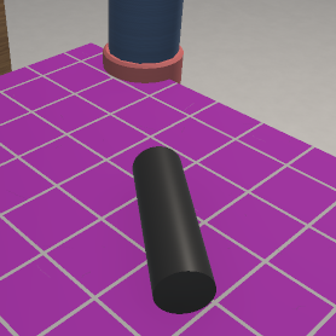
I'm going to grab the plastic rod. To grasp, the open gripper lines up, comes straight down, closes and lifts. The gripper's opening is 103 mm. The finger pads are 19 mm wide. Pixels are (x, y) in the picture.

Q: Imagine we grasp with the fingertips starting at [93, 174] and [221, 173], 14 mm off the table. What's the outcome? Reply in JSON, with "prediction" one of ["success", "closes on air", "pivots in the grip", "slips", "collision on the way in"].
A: {"prediction": "success"}
